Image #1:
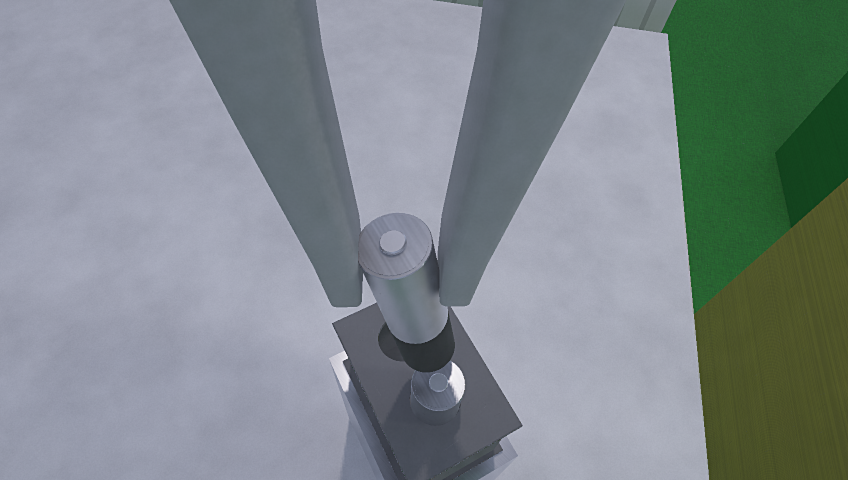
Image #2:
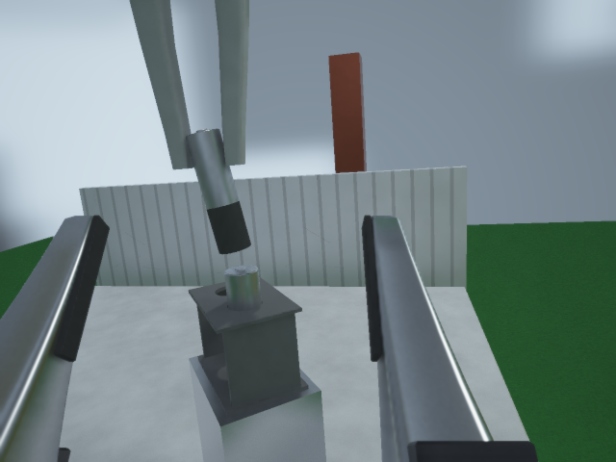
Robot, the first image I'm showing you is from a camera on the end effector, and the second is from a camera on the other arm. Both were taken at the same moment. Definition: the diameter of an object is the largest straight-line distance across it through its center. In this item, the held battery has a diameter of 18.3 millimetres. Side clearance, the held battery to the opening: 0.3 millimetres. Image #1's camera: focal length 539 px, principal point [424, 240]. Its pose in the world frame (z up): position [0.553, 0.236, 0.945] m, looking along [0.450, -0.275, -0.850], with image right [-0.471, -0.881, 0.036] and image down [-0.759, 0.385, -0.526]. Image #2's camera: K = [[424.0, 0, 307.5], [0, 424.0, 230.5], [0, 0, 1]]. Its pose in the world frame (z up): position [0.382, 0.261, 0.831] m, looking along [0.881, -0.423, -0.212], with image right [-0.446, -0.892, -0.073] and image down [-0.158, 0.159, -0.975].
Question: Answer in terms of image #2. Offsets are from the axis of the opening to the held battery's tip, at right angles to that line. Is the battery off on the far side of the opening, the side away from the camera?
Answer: No

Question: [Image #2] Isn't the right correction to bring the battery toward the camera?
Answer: No

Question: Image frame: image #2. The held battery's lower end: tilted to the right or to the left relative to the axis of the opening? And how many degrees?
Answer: Right, 9°

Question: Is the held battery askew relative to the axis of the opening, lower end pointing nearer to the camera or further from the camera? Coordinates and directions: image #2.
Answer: Nearer

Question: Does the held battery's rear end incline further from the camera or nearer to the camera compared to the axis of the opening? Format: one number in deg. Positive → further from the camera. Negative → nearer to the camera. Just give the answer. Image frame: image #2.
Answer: 3
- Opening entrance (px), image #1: [402, 337]
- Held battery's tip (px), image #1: [427, 346]
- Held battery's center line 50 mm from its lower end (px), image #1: [403, 274]
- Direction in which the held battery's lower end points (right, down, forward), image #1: [0.13, 0.53, 0.84]
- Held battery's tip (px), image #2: [235, 249]
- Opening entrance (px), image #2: [230, 290]
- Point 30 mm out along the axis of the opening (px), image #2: [225, 242]
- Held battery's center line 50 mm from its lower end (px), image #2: [210, 160]
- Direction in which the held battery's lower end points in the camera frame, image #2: [0.23, 0.95, 0.19]
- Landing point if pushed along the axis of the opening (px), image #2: [241, 298]
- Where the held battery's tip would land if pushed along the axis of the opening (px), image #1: [424, 373]
